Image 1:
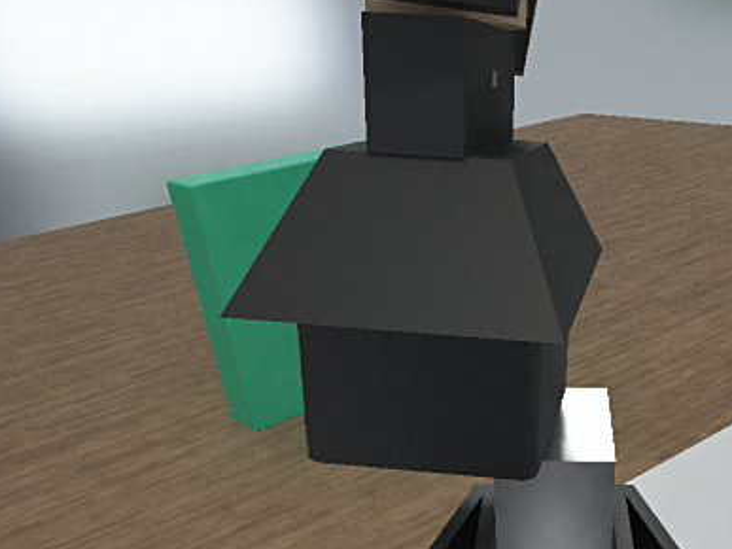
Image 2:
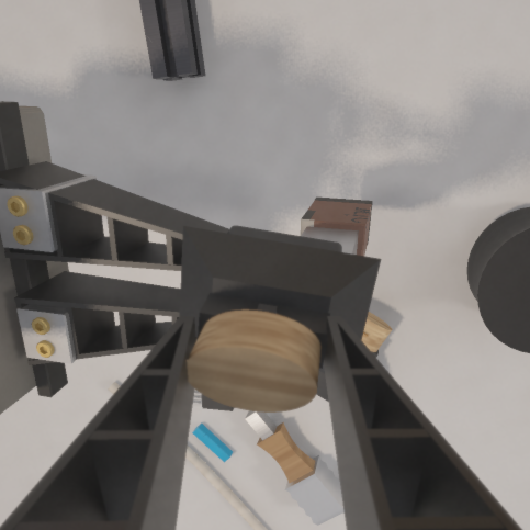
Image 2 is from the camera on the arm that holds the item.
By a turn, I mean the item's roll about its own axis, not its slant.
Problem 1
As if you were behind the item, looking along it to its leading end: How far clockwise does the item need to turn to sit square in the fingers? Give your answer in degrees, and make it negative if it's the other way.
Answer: -7
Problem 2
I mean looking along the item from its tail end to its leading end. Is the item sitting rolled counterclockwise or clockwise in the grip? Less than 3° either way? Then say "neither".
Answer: Clockwise
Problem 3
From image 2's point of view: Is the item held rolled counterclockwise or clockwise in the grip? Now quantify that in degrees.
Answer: Clockwise, 7°
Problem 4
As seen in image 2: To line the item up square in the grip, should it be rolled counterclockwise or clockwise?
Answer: Counterclockwise
